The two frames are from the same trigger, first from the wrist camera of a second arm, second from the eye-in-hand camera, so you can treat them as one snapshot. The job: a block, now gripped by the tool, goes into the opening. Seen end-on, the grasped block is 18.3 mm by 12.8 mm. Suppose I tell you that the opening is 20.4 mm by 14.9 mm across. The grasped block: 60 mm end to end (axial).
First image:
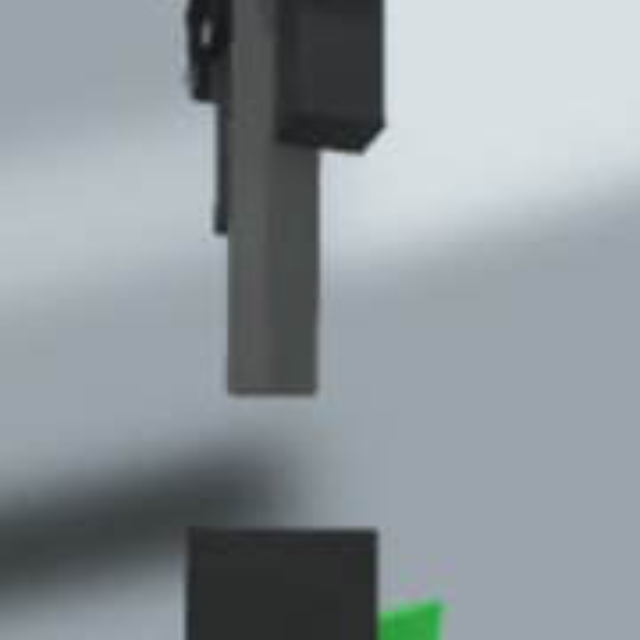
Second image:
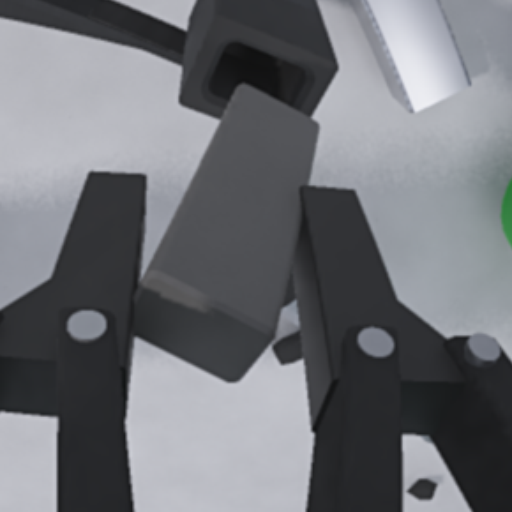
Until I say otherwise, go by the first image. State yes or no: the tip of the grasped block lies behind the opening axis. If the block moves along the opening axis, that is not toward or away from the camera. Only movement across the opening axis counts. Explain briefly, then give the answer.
The first image: tip at x=273, y=394, opening at x=283, y=535
The second image: tip at x=268, y=126, opening at x=257, y=84
Let g be the gap along the axis, d the offset away from the first image's camera, and s the offset to the right in the first image
s ≈ -1.6 mm
In the first image it looks 20.3 mm out along the axis: 1.0 g - 0.06 d = 20.3
In the second image it looks 1.5 mm across the axis (right is positive): 0.89 d - 0.46 s = 1.5
Solving: g = 20.4 mm, d = 0.9 mm
So: yes
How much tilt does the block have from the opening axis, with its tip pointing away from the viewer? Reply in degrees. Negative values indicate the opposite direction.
12
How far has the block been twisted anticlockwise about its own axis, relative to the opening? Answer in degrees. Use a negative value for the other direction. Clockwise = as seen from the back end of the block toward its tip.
-1
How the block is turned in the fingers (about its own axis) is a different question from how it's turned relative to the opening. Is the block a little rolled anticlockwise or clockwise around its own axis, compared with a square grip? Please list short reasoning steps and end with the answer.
Across its tip, its midline runs from x=234, y=394 to x=313, y=395
Square in the fingers, that would run from x=235, y=394 to x=310, y=395
So it's rolled about 19° clockwise
So: clockwise
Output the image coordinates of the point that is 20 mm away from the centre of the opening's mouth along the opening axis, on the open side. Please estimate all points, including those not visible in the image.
x=284, y=396
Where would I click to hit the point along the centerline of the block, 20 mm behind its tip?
x=275, y=258
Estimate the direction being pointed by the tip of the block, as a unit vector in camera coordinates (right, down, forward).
[-0.01, 1.00, 0.09]
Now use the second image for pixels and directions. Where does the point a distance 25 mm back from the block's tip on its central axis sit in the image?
x=246, y=190
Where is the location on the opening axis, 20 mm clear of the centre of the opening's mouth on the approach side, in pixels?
x=261, y=130
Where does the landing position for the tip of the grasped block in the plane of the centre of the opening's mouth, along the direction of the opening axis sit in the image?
x=264, y=79
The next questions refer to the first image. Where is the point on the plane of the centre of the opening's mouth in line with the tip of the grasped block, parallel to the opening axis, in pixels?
x=272, y=535
